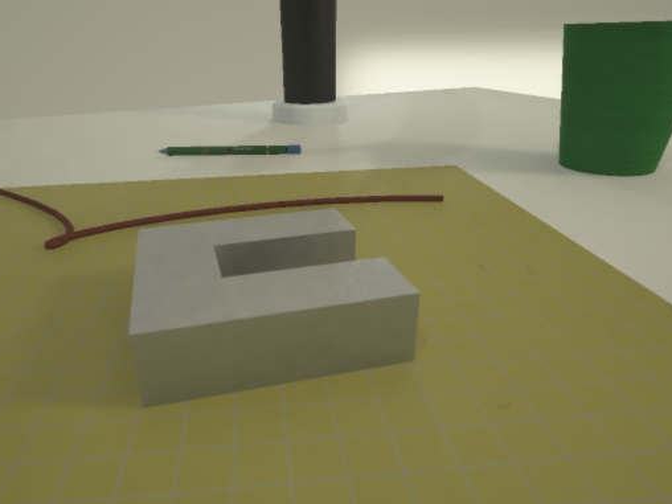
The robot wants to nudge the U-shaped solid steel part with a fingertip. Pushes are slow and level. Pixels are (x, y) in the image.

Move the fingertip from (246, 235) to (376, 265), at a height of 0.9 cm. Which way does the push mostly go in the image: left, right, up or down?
right

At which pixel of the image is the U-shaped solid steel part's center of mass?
(248, 288)

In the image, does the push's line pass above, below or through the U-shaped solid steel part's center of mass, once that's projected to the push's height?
Above it

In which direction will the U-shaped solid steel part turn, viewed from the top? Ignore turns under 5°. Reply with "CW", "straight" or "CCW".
CW
